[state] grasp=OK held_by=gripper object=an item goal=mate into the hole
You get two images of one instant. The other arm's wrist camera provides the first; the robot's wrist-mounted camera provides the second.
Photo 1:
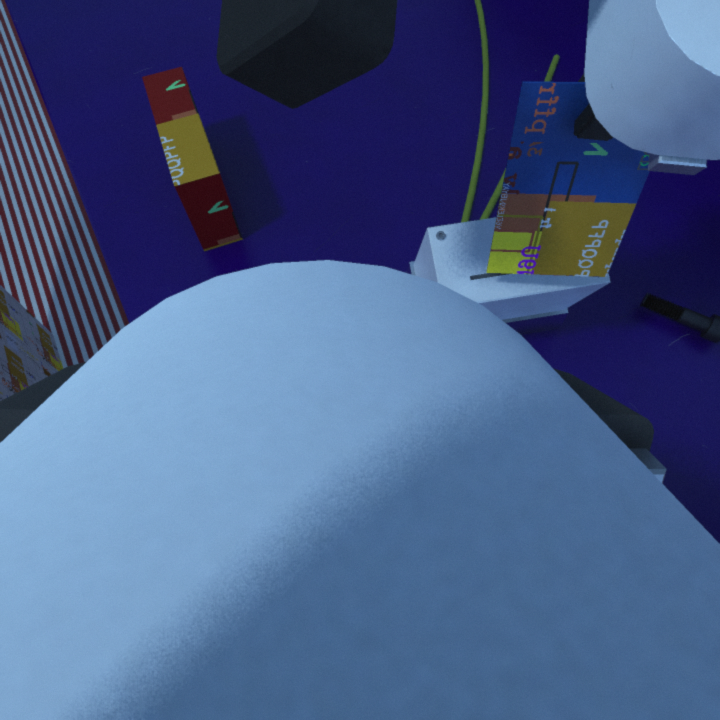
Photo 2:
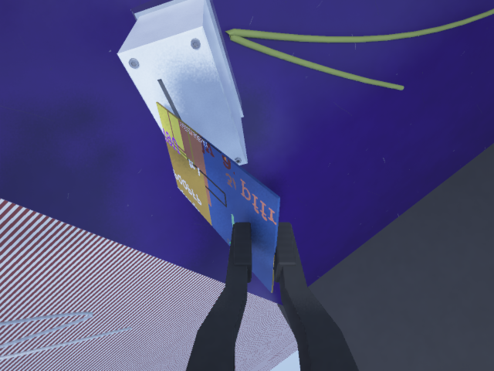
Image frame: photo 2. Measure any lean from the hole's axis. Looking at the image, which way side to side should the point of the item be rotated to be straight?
Right
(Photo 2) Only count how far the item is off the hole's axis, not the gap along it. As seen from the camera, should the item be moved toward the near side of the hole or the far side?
near
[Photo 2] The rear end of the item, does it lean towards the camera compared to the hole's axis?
Yes
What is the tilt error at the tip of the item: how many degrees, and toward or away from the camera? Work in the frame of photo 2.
16° away from the camera
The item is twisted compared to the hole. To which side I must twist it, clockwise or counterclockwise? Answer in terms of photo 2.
Counterclockwise
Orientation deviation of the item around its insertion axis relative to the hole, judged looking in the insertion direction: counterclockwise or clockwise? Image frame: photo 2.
clockwise
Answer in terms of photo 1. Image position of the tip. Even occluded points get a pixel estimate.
(545, 274)
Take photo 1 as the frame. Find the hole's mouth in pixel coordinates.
(525, 269)
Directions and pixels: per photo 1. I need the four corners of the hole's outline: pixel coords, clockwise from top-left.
(470, 275), (578, 258), (579, 263), (471, 280)
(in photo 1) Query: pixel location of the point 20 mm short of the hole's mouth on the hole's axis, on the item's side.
(539, 256)
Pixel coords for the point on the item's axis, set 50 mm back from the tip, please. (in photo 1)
(574, 177)
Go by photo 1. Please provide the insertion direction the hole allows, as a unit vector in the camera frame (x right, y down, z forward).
[-0.02, 0.14, 0.99]
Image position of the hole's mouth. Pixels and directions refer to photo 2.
(182, 124)
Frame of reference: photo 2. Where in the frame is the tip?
(168, 149)
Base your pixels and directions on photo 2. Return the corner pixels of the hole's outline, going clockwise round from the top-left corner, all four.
(157, 80), (161, 79), (201, 159), (198, 160)
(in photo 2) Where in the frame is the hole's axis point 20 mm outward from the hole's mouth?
(179, 146)
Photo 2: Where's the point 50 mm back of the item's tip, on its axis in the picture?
(219, 199)
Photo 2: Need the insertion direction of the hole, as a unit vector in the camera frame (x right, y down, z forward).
[-0.09, -0.73, 0.68]
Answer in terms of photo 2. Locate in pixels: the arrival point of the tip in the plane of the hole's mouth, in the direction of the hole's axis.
(171, 132)
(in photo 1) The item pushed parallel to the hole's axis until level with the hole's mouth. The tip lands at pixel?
(534, 284)
